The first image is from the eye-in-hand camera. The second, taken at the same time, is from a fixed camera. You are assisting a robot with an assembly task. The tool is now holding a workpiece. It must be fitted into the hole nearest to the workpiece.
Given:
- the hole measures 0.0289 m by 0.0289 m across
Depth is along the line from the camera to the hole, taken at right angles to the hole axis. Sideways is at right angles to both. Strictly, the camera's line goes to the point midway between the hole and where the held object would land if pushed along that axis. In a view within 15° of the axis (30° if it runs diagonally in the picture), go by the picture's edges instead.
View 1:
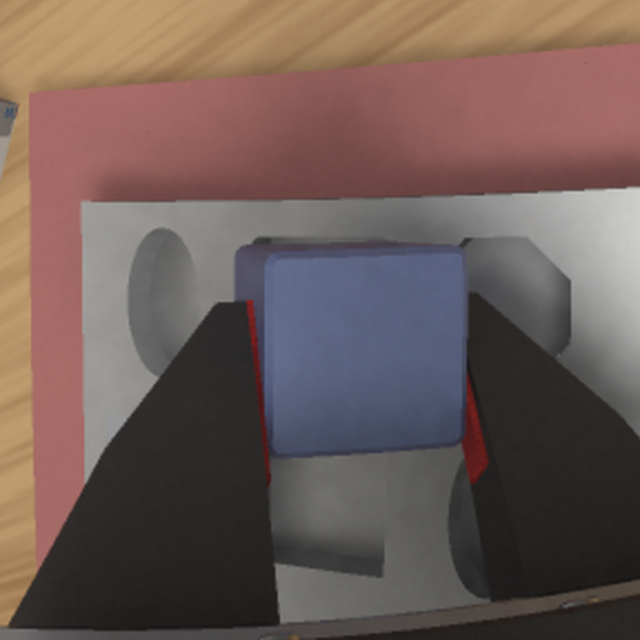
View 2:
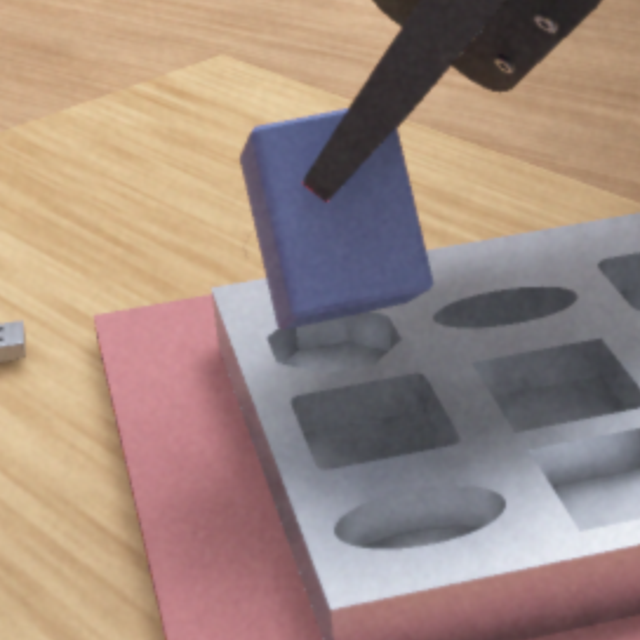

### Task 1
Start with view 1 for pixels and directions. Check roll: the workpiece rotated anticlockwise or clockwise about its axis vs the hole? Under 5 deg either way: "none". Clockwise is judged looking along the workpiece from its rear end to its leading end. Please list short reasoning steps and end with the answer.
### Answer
Across its leading end, its midline runs from (316, 400) to (316, 248)
Matched to the hole, that would run from (316, 400) to (316, 248)
So it's rolled about 0°
So: none
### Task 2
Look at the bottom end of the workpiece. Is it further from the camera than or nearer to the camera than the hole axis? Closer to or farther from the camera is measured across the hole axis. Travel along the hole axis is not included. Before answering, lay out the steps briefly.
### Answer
View 1: leading end at (316, 325), hole at (318, 310)
View 2: leading end at (354, 310), hole at (373, 419)
Let g be the gap along the axis, d the offset away from view 1's camera, and s the offset downward in view 1
s ≈ 2.4 mm
In view 1 it looks 1.1 mm out along the axis: 0.39 g + 0.92 d - 0.01 s = 1.1
In view 2 it looks 21.7 mm out along the axis: 0.85 g - 0.45 d + 0.28 s = 21.7
Solving: g = 20.7 mm, d = -7.6 mm
So: Nearer
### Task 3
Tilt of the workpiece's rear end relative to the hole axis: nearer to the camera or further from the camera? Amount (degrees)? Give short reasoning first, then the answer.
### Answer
Leading end at (316, 325)
30 mm back along its center line: (357, 346)
If it were straight, that would be at (238, 353)
The difference has a component of 100.3 px nearer to the camera
At about 6.37 px/mm, that's 100.3 / 6.37 = 15.7 mm
Its rear end leans asin(15.7 / 30) = 32° that way, so its leading end points further from the camera
So: Nearer, 32 deg
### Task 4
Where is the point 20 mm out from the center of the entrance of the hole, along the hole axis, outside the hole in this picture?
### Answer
(276, 325)
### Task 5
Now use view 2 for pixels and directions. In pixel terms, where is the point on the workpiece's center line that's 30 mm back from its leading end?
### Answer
(320, 164)
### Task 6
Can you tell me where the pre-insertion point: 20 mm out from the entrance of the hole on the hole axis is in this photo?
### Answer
(366, 332)
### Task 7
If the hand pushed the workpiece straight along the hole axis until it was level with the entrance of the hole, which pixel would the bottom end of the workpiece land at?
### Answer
(361, 400)
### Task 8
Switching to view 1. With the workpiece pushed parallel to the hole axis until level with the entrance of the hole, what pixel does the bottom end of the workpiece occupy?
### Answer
(357, 309)
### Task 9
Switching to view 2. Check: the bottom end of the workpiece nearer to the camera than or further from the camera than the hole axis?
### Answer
Further
